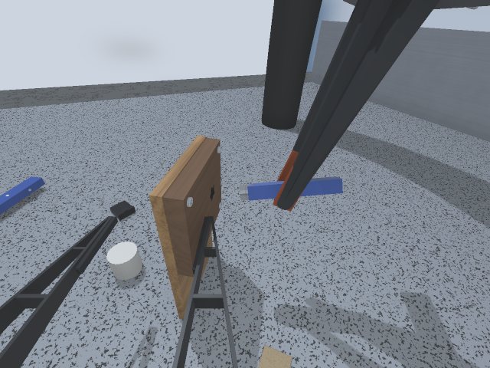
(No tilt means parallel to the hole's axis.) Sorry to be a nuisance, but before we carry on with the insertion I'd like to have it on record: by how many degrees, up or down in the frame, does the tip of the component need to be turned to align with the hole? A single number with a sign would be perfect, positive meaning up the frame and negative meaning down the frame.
+12°

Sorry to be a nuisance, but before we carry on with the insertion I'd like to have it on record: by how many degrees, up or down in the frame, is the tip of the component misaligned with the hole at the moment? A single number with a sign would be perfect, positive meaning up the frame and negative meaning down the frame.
-12°

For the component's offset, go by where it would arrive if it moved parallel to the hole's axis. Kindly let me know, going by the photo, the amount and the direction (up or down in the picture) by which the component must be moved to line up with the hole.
Down, 3 mm

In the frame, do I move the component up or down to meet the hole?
down
